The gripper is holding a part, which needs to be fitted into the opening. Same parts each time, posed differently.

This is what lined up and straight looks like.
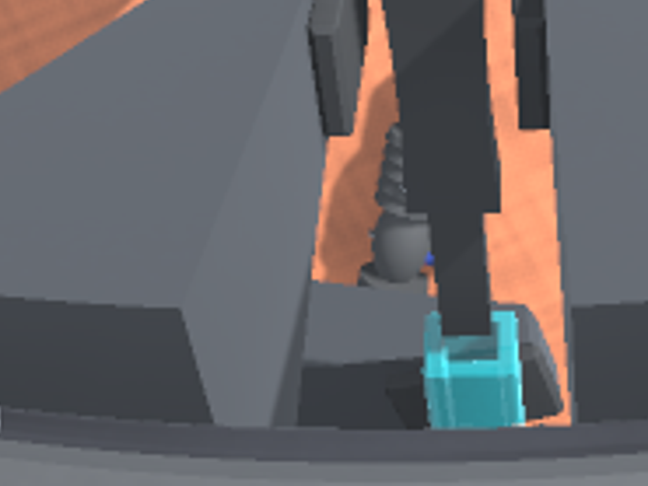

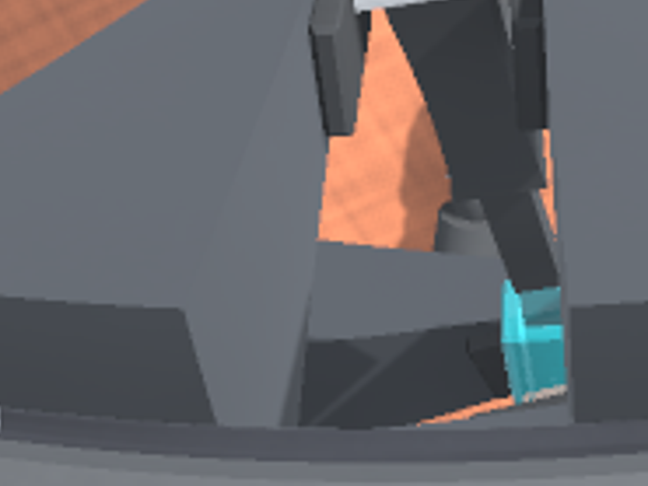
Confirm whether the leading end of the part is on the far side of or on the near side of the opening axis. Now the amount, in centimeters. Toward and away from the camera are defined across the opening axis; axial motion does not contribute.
0.17 cm to the near side
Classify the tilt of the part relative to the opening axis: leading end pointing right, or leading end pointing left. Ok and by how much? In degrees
6 deg right
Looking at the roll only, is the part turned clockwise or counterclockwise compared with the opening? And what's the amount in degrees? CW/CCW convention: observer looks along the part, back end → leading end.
2 deg counterclockwise
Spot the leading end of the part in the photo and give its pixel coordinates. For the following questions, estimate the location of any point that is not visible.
(537, 272)
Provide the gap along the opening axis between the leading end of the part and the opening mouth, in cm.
0.66

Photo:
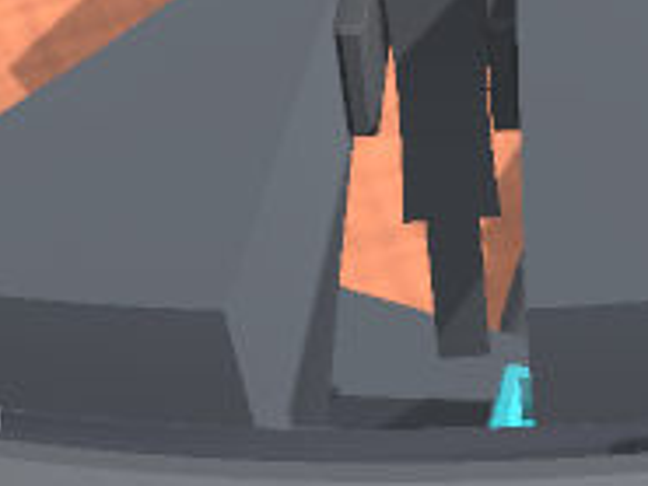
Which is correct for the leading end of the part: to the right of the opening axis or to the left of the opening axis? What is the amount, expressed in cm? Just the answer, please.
0.60 cm left
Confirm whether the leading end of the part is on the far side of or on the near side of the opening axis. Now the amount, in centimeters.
0.11 cm to the far side
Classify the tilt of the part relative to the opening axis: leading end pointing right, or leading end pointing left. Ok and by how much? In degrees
1 deg left
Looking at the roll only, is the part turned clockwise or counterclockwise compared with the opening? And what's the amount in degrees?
16 deg counterclockwise
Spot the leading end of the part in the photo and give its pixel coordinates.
(463, 341)
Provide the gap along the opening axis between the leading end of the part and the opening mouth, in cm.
0.72

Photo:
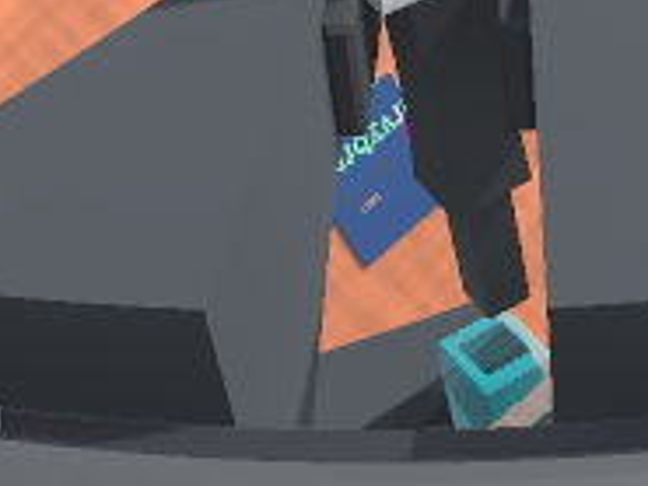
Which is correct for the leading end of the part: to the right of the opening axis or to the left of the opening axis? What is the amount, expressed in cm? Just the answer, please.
0.11 cm right
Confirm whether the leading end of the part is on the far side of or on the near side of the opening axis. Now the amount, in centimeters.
0.07 cm to the near side
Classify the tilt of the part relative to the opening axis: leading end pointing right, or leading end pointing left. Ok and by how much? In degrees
2 deg right
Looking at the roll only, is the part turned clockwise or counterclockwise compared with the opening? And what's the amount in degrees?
3 deg clockwise
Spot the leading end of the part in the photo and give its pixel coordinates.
(497, 295)
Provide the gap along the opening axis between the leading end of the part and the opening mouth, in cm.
0.82
